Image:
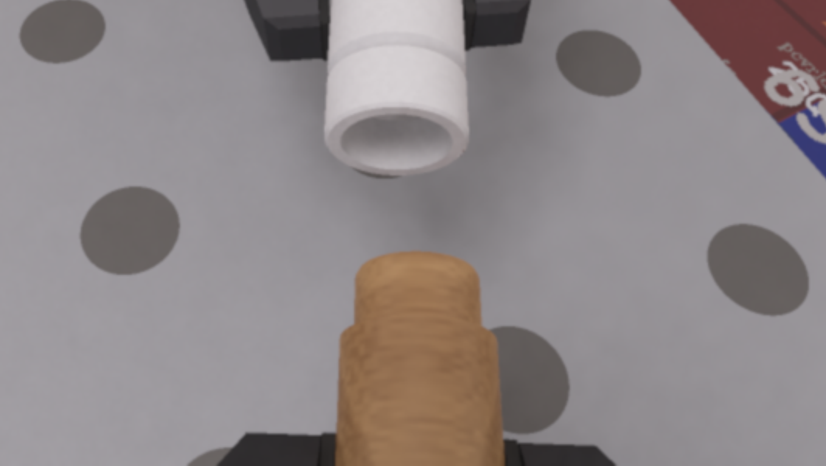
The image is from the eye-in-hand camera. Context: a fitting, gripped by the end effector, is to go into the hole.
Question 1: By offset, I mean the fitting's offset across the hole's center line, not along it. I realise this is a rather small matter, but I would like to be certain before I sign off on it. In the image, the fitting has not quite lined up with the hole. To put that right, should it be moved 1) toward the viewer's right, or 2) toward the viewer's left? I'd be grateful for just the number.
2
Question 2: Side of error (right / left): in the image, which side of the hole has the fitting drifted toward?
Right
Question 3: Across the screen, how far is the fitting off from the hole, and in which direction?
2 mm to the right
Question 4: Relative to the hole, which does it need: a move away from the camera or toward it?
away
